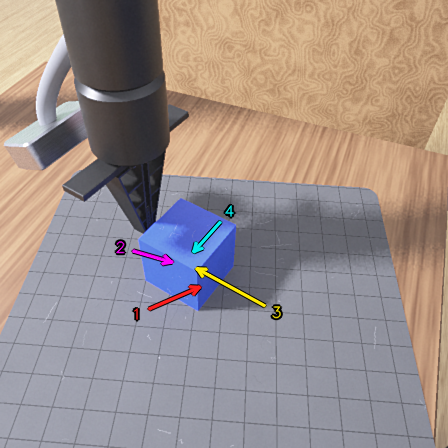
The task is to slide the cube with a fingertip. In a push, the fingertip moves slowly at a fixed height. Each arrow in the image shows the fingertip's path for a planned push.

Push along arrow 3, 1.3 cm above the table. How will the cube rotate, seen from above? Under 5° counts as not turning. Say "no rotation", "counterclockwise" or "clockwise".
no rotation
